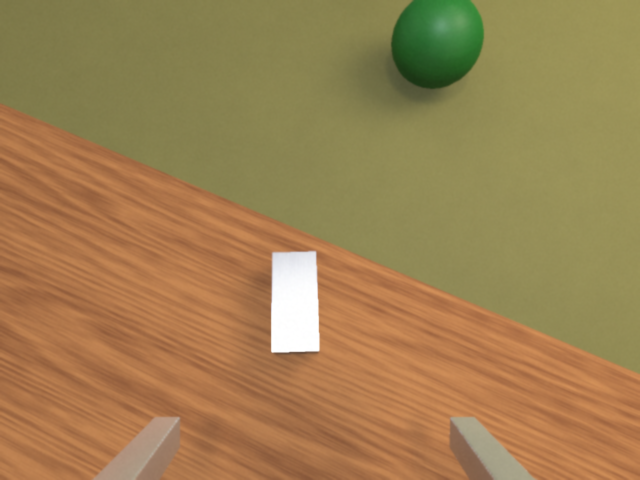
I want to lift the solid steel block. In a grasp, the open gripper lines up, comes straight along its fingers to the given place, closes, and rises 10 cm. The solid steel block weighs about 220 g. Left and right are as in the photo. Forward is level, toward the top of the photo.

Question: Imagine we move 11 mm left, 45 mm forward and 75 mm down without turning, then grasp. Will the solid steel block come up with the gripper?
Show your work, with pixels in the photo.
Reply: Open fingertips: (210, 325) and (378, 326)
Their height above the table: 11 mm
Way in: clear.
The fingers overlap it by 15 mm from their tips.
Width at the pads: 22 mm
Once gripped, the pads press on it head-on.
Weight: about 220 g
Center of mass: (295, 303)
The pads can hold that.
Answer: Yes

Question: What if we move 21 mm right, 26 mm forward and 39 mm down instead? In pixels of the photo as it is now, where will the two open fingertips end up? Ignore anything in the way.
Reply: (261, 358) and (464, 358)

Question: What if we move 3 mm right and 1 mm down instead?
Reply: (189, 432) and (457, 432)

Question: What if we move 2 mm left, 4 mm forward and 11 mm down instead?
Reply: (184, 417) and (434, 417)
